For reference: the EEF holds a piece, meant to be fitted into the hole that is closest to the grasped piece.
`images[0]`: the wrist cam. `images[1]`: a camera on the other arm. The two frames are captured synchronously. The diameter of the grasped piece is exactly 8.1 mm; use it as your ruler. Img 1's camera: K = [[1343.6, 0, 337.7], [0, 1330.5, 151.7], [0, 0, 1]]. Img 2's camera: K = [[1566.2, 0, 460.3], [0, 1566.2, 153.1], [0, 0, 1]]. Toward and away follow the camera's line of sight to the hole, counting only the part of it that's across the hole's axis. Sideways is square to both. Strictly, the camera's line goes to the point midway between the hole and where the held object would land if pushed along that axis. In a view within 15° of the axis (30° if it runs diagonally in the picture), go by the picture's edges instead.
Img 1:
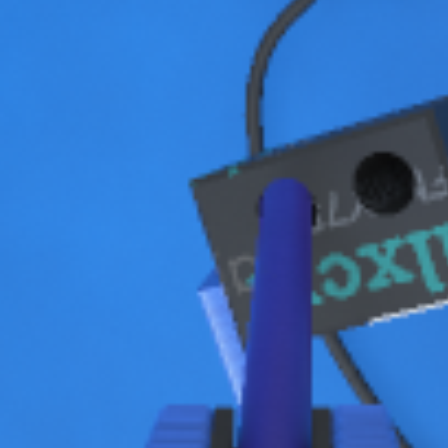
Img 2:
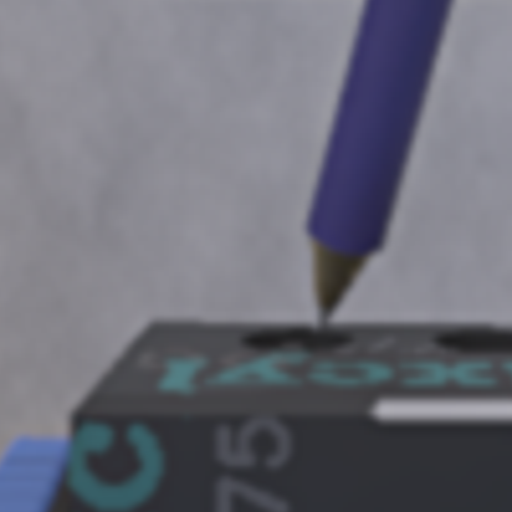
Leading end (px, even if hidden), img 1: (287, 182)
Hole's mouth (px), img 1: (287, 211)
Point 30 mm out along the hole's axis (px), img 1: (222, 246)
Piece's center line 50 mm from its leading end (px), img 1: (281, 294)
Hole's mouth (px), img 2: (298, 340)
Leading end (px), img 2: (319, 327)
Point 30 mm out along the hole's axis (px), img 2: (299, 25)
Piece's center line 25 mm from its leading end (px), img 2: (383, 93)
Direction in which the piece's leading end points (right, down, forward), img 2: [-0.27, 0.91, 0.31]
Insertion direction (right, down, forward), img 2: [-0.02, 1.00, 0.09]
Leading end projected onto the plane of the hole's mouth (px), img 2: (319, 330)
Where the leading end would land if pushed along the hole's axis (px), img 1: (288, 181)
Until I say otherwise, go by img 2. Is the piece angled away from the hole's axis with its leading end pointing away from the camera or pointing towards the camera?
Away
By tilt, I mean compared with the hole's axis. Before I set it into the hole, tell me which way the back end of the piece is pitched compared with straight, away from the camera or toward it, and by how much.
Toward the camera by 15.2°
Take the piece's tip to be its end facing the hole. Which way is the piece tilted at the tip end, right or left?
Left
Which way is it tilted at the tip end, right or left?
left
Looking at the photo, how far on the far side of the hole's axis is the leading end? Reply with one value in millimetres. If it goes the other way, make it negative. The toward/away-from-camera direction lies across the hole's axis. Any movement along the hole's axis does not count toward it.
+4.8
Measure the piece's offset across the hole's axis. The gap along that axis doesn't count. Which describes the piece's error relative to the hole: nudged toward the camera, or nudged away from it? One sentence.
It's nudged away from the camera.
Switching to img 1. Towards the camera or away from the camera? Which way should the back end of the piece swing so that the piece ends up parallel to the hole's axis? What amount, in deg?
Away, 12.0 deg
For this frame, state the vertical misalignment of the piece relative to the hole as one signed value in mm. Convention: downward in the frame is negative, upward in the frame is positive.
+4.5 mm
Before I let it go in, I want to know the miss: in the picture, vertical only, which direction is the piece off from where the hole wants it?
Up
